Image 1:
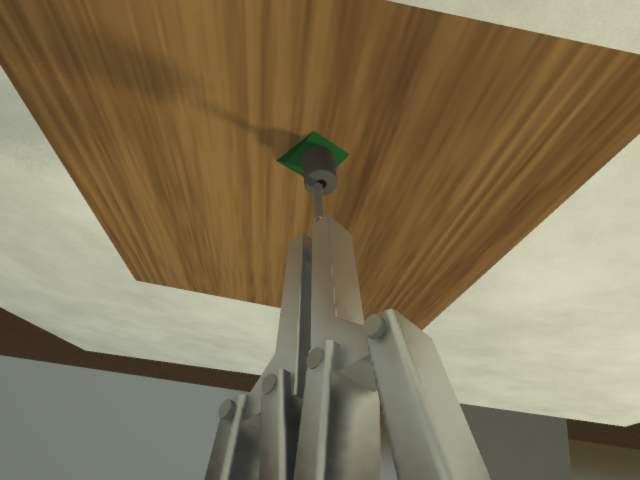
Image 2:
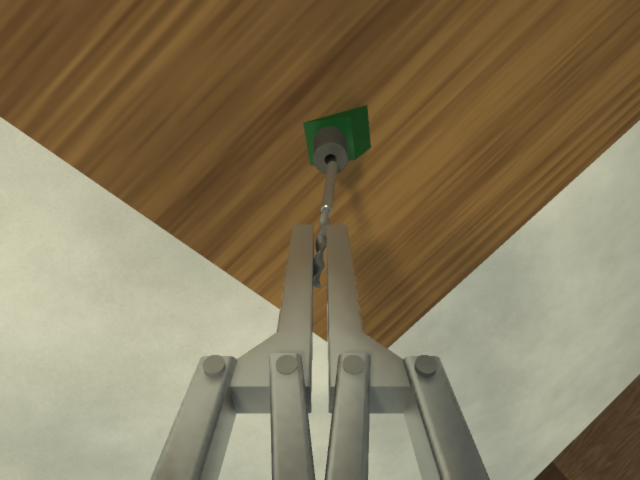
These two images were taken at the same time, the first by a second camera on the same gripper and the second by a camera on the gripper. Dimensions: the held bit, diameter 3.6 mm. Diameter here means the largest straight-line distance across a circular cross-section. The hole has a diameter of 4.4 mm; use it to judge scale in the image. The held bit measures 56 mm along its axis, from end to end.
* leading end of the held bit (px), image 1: (317, 186)
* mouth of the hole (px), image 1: (321, 184)
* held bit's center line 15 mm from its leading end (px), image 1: (318, 206)
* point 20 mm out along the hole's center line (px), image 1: (325, 220)
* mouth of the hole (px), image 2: (330, 159)
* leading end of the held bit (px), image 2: (332, 164)
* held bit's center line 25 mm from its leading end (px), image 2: (326, 210)
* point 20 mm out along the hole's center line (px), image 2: (331, 185)
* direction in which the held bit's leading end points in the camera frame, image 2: [0.10, -0.70, 0.71]
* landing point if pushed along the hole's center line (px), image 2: (332, 162)
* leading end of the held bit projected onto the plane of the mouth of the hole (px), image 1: (317, 183)

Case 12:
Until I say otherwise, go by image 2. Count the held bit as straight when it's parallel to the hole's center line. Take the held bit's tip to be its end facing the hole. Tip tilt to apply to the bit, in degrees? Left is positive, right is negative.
+7°

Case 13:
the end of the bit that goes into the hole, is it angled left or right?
right

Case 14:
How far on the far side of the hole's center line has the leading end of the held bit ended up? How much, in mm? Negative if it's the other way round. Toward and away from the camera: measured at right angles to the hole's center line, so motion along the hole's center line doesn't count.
1.1

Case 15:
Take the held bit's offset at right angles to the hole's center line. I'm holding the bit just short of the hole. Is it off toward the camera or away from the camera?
It's off away from the camera.

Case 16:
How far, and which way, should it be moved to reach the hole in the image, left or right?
0.8 mm left

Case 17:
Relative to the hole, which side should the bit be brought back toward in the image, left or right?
Left

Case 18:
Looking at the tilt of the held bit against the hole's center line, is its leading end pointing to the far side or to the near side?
near side

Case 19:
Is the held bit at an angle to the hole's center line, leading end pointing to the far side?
no

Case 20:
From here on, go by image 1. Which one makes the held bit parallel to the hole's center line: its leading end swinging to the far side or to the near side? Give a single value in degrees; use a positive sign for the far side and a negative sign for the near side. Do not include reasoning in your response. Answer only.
-12
